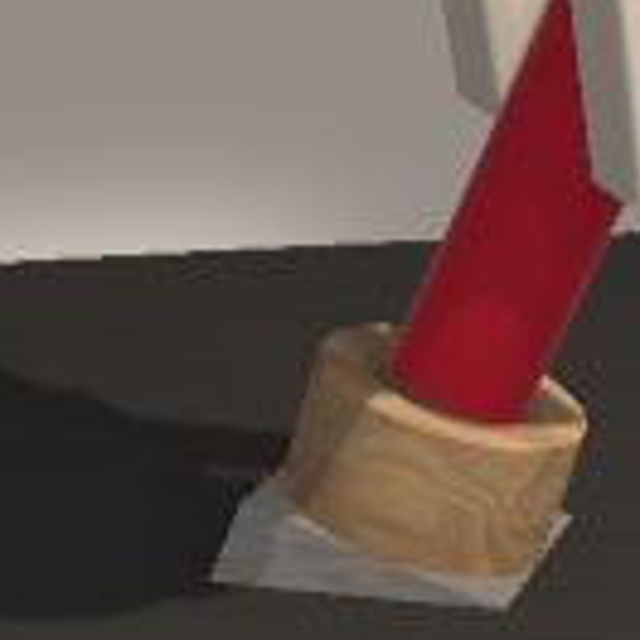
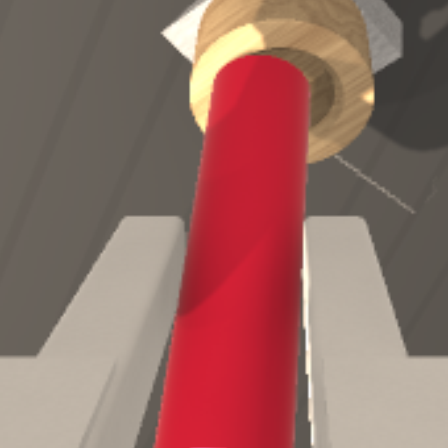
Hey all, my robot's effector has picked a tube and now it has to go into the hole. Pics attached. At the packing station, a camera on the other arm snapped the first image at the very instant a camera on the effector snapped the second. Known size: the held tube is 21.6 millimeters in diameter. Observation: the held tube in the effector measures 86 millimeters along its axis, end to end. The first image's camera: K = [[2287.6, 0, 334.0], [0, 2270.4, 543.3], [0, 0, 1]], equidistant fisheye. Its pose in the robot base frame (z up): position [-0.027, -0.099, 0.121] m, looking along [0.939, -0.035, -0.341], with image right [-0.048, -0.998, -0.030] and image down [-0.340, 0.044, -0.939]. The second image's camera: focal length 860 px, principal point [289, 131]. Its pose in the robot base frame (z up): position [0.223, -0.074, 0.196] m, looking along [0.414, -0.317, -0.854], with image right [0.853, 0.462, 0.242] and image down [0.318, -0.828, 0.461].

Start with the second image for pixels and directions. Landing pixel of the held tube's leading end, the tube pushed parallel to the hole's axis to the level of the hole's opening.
[261, 87]
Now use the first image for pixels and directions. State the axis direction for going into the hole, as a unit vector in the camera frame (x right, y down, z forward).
[-0.26, 0.87, 0.42]
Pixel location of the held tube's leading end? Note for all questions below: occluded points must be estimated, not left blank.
[456, 387]
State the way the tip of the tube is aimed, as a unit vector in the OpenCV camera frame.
[-0.38, 0.84, 0.39]
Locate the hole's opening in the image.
[454, 383]
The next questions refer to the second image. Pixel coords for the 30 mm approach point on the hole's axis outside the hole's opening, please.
[281, 191]
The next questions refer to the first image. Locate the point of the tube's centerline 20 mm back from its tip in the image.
[511, 268]
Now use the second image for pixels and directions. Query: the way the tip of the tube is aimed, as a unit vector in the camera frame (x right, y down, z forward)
[0.05, -0.72, 0.69]
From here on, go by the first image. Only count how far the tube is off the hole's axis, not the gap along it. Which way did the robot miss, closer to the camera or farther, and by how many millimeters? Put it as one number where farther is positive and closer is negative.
-6 mm
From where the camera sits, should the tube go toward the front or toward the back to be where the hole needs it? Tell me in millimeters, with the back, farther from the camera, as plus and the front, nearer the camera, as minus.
+6 mm
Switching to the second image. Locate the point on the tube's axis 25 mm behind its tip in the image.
[252, 177]
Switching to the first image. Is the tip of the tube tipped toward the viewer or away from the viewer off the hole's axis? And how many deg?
2 deg toward
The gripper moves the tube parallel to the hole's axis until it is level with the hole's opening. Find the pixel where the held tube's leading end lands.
[453, 396]
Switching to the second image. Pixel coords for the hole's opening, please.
[282, 99]
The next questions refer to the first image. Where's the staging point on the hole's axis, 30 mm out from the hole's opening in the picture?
[512, 198]
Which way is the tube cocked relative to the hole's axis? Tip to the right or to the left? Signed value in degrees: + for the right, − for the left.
-7
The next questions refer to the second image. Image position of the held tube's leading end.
[261, 91]
